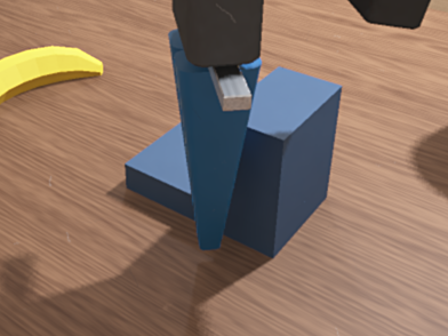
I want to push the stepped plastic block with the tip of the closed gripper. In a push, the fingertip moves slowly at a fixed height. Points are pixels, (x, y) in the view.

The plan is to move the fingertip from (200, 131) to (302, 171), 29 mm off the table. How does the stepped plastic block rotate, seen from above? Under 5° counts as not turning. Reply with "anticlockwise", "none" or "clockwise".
clockwise
